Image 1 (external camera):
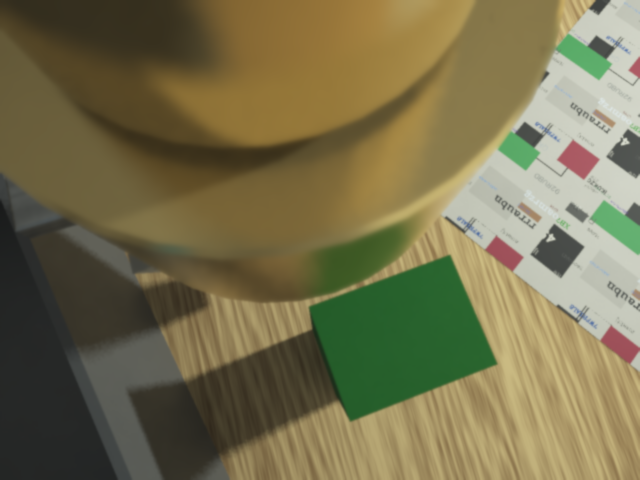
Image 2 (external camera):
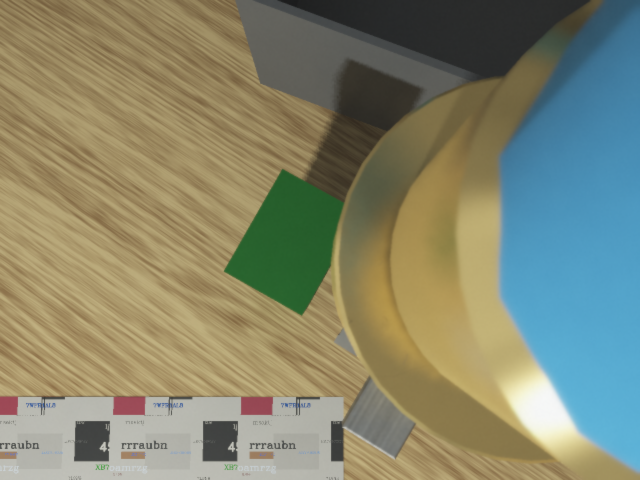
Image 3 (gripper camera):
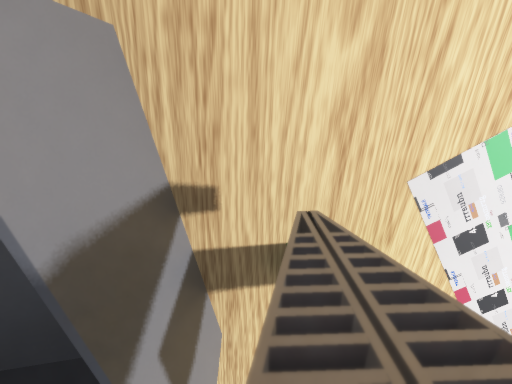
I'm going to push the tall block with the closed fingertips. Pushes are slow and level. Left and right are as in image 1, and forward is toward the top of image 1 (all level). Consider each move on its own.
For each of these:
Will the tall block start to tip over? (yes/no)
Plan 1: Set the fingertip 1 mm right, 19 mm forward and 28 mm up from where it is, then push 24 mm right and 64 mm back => yes
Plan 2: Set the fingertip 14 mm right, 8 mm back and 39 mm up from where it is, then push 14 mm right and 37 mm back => yes
